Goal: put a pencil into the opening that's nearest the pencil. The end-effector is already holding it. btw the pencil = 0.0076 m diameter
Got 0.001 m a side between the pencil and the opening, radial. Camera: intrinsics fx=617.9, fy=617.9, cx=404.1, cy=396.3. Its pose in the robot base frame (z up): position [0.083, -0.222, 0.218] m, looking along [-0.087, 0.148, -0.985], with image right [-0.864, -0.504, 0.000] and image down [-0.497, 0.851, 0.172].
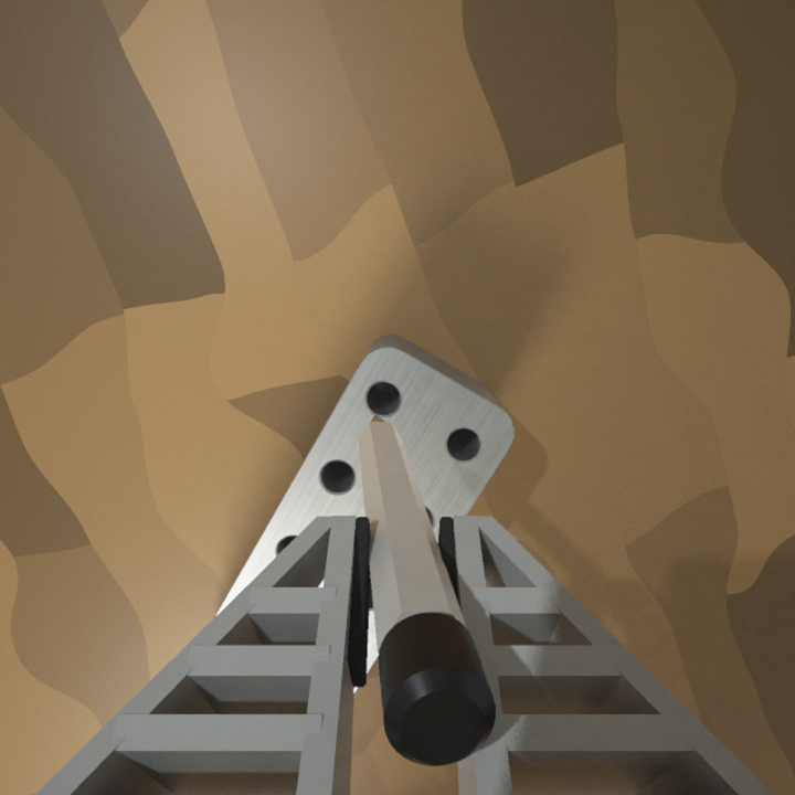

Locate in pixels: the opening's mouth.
(383, 399)

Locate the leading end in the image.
(375, 417)

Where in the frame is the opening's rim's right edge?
(400, 399)

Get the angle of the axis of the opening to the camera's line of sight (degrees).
10°

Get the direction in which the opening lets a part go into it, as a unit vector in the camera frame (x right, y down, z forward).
[0.00, -0.17, 0.99]

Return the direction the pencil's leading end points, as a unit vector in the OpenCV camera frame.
[-0.10, -0.20, 0.97]

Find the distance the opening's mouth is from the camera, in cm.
17.3 cm

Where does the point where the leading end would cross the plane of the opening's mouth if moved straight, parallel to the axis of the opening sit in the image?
(383, 381)

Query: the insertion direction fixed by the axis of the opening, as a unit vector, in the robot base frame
[0.00, 0.00, -1.00]

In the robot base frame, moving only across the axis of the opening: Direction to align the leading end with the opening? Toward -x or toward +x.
-x

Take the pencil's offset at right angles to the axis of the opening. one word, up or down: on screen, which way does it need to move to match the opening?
down

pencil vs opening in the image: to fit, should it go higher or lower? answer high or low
low

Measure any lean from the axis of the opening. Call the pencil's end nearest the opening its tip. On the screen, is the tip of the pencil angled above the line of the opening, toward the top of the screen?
Yes

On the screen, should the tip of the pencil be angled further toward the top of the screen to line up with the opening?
No

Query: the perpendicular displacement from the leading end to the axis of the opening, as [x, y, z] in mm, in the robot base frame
[-2.4, 4.3, 0.0]

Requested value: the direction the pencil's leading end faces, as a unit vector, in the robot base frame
[0.10, 0.02, -0.99]

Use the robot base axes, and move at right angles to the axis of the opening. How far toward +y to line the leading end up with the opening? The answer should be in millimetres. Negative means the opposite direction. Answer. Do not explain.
+4

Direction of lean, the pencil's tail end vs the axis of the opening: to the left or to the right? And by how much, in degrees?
right, 6°

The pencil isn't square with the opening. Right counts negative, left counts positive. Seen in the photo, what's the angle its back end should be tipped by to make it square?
6°
